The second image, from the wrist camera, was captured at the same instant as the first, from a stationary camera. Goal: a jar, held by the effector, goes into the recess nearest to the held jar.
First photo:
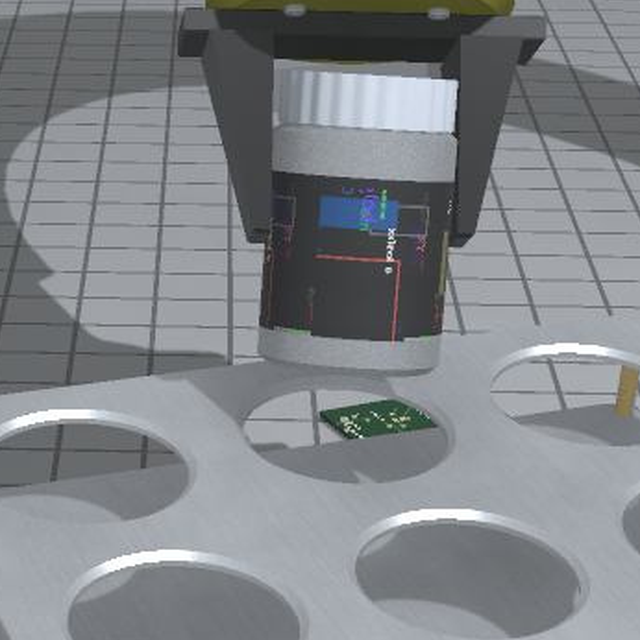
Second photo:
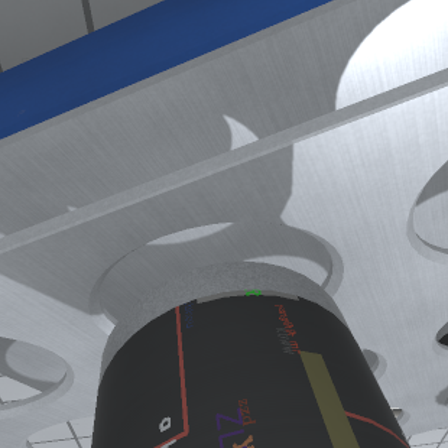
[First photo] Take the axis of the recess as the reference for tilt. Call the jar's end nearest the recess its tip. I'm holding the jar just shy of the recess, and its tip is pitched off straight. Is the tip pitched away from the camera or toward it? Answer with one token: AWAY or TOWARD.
TOWARD

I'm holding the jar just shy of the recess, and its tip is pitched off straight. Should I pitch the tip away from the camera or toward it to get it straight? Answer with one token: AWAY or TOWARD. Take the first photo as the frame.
AWAY

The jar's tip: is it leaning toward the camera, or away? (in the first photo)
toward

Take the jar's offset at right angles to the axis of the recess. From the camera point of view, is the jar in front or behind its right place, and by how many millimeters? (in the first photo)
Behind, 5.9 mm

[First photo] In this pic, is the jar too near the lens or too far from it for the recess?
Too far

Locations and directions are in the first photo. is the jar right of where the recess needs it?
no

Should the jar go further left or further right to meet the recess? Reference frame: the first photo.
right

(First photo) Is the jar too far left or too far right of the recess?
left
